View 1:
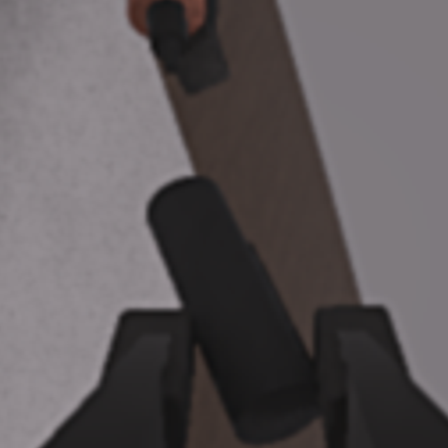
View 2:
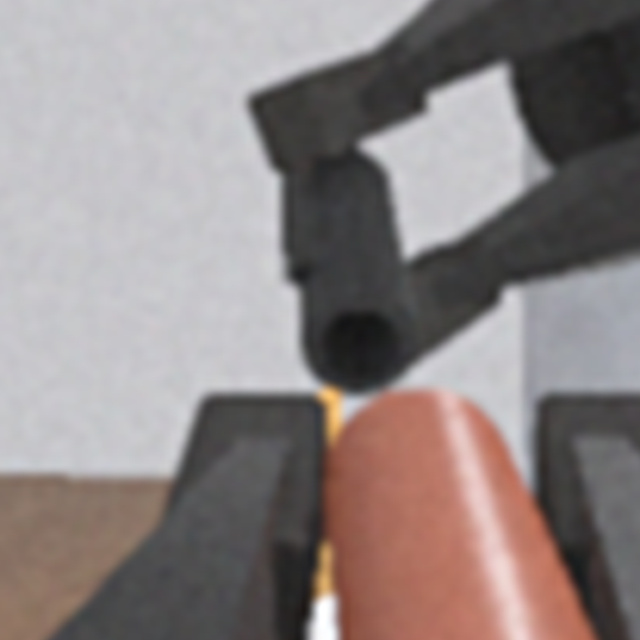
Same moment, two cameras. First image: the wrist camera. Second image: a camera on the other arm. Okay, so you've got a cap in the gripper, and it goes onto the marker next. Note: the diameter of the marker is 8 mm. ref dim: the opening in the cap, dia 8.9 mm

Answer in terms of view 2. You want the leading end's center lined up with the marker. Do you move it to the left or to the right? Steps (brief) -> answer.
Leading end at [360, 346], marker at [402, 417]
Gap along the axis ≈ 29.8 mm
Pushed straight on, it lands at [375, 429]
Its miss has a component of 29.1 px to the left
Scale that way ≈ 11.28 px/mm
Offset = 29.1 / 11.28 = 2.6 mm
Answer: right
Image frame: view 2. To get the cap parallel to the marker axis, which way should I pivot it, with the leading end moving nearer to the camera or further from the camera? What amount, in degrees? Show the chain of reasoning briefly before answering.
Leading end at [360, 346]
30 mm back along its center line: [346, 229]
If it were straight, that would be at [348, 286]
The difference has a component of 58.3 px nearer to the camera
At about 7.97 px/mm, that's 58.3 / 7.97 = 7.3 mm
Its back end leans asin(7.3 / 30) = 14° that way, so its leading end points further from the camera
Answer: nearer, 14 degrees
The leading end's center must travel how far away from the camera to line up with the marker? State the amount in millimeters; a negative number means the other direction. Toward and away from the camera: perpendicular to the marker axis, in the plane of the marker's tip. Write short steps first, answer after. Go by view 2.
View 2: leading end at [360, 346], marker at [402, 417]
View 1: leading end at [183, 205], marker at [171, 69]
Let g be the gap along the axis, d the offset away from view 2's camera, and s the offset to the right in view 2
s ≈ -2.6 mm
In view 2 it looks 8.4 mm out along the axis: 0.3 g - 0.95 d - 0.03 s = 8.4
In view 1 it looks 21.4 mm out along the axis: 0.65 g + 0.12 d - 0.75 s = 21.4
Solving: g = 29.8 mm, d = 0.7 mm
Answer: -0.7
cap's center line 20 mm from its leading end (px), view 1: [225, 296]
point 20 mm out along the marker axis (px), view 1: [178, 149]
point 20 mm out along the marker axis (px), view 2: [388, 360]
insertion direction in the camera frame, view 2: [0.09, 0.25, -0.96]
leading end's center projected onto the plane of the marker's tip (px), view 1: [171, 80]
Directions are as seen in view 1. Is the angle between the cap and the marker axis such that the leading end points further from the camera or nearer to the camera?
further
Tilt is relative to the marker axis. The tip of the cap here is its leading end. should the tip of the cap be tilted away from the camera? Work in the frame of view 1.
no
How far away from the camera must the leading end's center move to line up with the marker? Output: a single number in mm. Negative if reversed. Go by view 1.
-2.6
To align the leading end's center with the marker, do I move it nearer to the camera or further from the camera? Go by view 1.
nearer
